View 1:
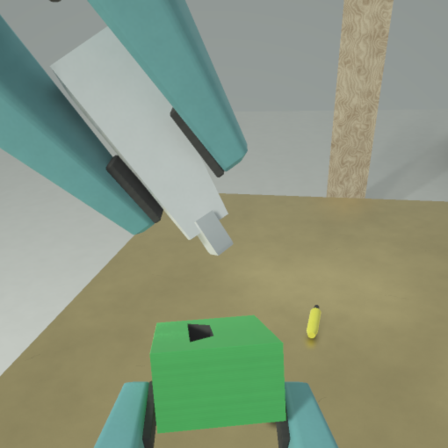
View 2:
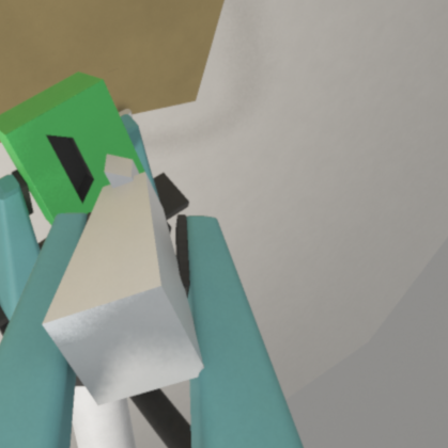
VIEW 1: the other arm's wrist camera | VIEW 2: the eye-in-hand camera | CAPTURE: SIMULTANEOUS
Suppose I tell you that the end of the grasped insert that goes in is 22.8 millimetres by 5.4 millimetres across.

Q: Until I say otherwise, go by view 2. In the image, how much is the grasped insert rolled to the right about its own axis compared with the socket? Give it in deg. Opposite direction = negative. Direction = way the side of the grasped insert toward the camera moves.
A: -1

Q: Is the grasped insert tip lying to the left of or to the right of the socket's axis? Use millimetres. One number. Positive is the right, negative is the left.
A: 8.3

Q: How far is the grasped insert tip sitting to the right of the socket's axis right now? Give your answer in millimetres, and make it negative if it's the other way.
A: 8.3

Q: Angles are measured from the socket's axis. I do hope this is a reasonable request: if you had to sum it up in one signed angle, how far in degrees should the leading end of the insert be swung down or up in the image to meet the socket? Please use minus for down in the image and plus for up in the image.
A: -12°

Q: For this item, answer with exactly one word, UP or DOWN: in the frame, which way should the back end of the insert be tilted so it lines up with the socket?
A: UP

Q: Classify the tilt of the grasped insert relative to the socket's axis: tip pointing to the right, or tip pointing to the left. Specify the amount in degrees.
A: Right, 27°

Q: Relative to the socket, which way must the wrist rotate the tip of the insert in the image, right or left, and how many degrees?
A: Left, 27 degrees

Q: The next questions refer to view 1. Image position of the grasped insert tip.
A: (221, 249)

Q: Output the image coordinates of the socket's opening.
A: (200, 331)

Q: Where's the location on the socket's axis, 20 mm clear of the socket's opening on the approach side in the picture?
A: (194, 261)

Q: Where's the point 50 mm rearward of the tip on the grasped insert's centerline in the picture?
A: (111, 81)

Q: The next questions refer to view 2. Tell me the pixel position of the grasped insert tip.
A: (133, 183)

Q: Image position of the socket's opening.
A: (74, 164)

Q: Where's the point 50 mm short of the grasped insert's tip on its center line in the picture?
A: (128, 324)

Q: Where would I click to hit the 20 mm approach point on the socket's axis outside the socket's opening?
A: (100, 184)

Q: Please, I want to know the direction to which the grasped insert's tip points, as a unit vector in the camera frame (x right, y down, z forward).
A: [-0.01, -0.45, 0.89]

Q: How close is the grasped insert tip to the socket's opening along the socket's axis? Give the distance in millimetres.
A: 23.0 mm

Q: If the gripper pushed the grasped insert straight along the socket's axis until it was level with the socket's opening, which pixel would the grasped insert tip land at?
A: (100, 161)

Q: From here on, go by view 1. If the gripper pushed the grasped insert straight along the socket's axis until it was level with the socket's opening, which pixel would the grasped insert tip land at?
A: (226, 331)

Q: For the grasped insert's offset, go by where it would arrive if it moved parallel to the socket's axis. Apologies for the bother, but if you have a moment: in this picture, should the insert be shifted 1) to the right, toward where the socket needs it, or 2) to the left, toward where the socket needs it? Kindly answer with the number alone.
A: 2

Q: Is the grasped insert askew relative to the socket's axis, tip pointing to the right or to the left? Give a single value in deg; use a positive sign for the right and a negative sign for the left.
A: 30

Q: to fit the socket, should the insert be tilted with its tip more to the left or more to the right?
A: left

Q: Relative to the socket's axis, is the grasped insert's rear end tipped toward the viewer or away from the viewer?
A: Toward

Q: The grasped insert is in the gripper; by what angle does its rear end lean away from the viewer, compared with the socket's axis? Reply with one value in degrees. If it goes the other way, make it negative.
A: -2
